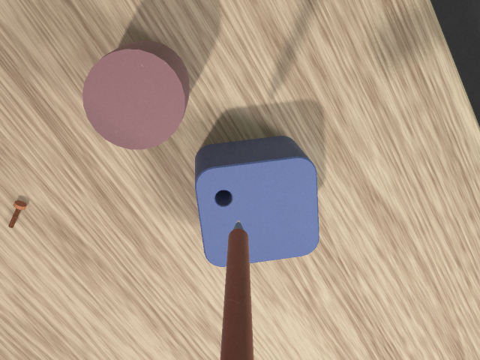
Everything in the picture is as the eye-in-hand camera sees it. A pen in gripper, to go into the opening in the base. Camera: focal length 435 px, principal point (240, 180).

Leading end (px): (238, 220)
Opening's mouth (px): (223, 198)
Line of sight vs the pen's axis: 21 deg
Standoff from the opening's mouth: 35.6 mm
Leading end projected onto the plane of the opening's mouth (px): (232, 192)
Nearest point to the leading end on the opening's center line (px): (228, 227)

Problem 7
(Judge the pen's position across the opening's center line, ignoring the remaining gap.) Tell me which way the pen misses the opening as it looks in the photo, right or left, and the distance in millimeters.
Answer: Right, 5.1 millimeters

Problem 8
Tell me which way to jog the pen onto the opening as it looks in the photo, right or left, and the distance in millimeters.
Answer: Left, 5.1 millimeters

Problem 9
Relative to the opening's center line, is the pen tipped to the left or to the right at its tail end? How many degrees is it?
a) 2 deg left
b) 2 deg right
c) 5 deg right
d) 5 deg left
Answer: d

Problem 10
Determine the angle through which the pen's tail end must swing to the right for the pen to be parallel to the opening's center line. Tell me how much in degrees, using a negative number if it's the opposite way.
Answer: 5

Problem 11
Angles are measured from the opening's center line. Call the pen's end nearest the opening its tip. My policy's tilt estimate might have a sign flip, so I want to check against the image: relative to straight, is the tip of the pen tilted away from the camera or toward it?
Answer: The tip is tilted away from the camera.

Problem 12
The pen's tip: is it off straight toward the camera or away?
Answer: Away, by 5°.

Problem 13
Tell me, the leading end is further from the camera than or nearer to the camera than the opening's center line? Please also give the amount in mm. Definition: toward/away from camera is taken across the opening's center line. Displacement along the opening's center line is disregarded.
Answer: Nearer, 2.5 mm
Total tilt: 7 deg
